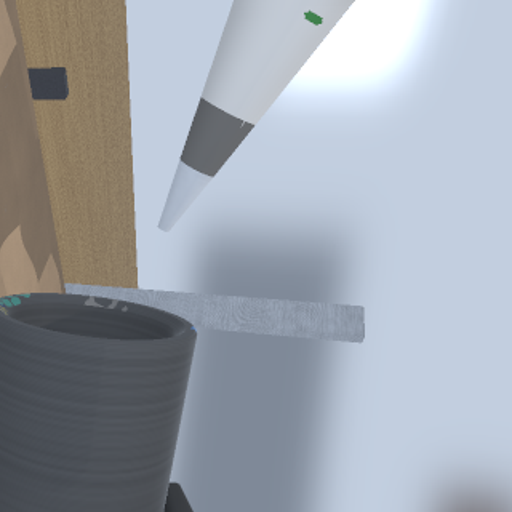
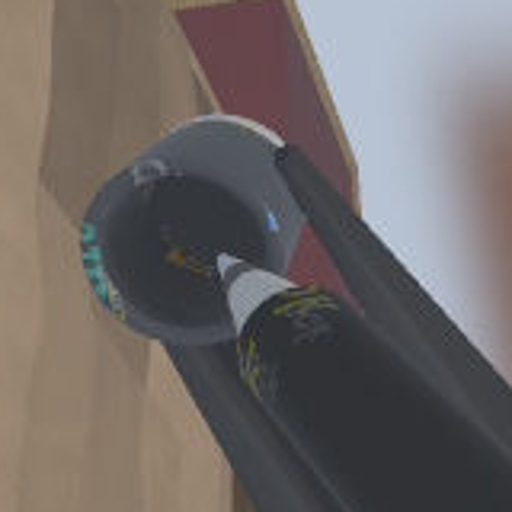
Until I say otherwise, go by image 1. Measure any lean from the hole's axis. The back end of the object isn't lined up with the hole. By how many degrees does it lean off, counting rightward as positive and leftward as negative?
+19°
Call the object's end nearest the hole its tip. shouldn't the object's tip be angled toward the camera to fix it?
yes
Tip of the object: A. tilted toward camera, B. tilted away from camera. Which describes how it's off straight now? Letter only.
B
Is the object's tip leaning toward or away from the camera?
It's leaning away from the camera.
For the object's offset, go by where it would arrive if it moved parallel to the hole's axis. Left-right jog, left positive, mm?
7.4 mm
